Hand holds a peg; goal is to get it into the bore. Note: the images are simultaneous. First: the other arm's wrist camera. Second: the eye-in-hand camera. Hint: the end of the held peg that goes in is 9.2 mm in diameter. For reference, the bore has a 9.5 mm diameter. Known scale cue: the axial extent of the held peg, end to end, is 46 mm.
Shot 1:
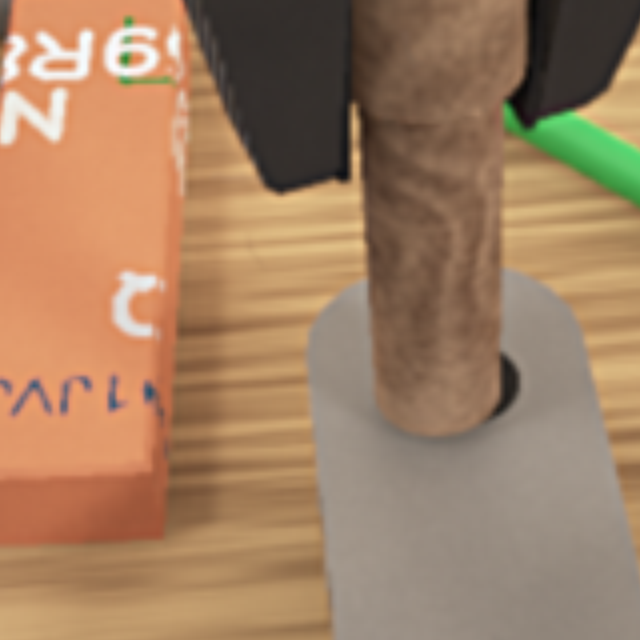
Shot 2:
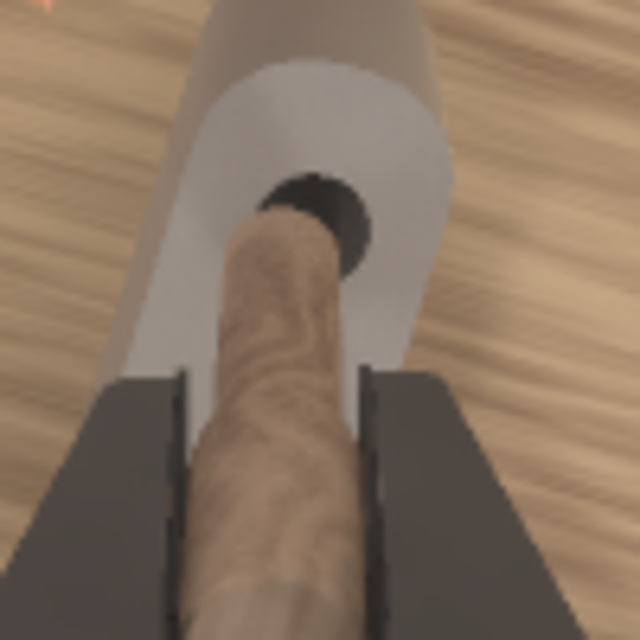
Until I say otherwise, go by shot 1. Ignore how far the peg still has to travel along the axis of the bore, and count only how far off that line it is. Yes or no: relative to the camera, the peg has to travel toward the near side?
No

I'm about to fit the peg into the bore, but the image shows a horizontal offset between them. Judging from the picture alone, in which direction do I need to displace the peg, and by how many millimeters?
Right, 2 mm.

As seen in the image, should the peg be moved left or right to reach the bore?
Right
